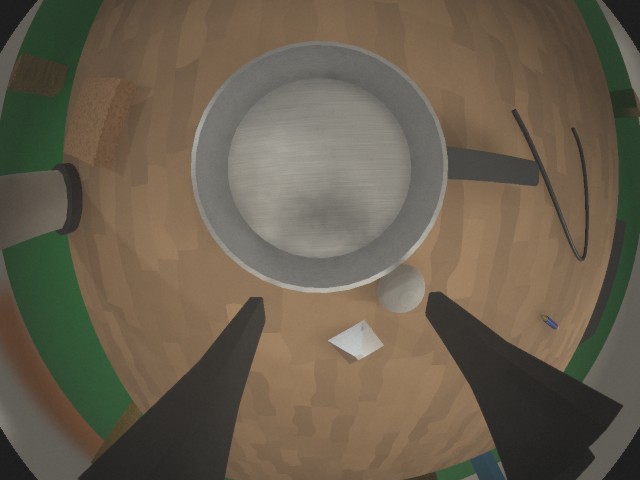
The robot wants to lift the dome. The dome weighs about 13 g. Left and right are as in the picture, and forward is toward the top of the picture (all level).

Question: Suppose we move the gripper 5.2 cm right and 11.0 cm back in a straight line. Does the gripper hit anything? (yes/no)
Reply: no
